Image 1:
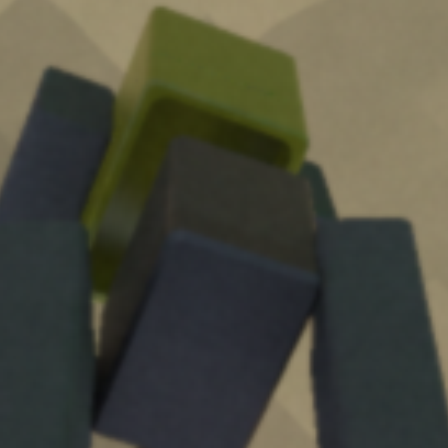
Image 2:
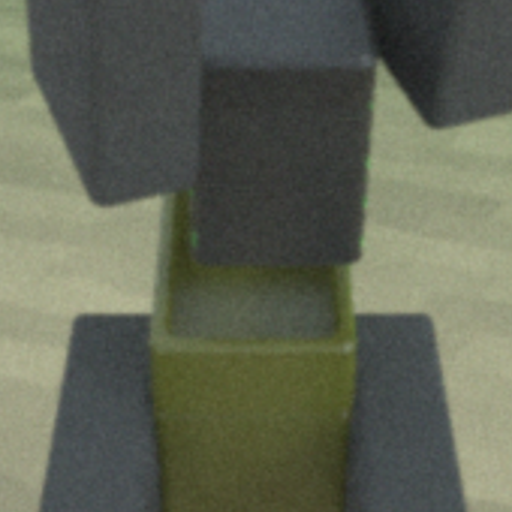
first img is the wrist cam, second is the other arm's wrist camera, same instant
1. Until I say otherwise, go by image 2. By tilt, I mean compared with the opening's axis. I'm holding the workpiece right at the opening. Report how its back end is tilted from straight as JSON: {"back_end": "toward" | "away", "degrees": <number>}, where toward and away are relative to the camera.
{"back_end": "toward", "degrees": 2}

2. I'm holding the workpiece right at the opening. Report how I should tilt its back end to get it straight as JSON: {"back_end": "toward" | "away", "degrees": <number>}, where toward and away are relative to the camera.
{"back_end": "away", "degrees": 2}

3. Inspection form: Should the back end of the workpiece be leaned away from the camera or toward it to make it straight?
The back end should be leaned 2° away from the camera.

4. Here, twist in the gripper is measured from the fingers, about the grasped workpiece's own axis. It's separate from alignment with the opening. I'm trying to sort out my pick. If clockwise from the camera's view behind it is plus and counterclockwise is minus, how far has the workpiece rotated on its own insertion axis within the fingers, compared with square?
21°

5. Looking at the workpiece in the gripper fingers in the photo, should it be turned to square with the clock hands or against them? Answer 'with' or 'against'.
against

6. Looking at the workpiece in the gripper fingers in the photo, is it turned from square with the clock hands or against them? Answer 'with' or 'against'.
with

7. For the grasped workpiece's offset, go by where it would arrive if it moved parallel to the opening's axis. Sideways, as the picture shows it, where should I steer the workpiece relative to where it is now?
Further left

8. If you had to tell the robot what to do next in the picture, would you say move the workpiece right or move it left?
I'd say move it left.

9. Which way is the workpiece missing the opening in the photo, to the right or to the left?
It's missing it to the right.
